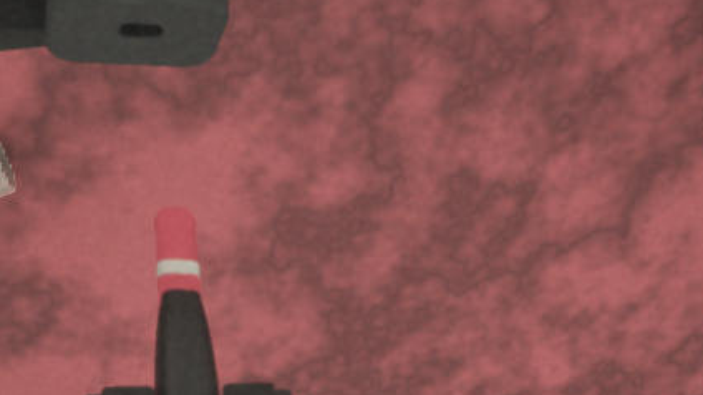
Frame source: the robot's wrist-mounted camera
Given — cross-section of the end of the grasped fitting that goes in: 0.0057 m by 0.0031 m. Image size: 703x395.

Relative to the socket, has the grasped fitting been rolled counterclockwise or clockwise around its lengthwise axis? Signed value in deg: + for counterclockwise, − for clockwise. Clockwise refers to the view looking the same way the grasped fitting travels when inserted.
-2.2
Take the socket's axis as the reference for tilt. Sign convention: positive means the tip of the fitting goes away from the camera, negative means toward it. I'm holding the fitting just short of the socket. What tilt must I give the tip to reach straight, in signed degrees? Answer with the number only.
-18.9
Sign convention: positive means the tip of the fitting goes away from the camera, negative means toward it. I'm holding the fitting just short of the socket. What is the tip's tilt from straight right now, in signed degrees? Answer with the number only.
18.9
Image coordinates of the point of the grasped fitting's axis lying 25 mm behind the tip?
(185, 374)
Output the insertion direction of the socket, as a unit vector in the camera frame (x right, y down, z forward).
[-0.04, -0.97, 0.24]
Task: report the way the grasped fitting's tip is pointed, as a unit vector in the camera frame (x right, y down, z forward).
[-0.08, -0.84, 0.54]
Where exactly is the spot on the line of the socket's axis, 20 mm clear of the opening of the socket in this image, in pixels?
(144, 162)
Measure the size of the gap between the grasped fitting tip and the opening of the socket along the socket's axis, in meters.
0.0272 m
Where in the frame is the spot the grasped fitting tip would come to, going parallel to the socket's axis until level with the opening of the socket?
(168, 30)
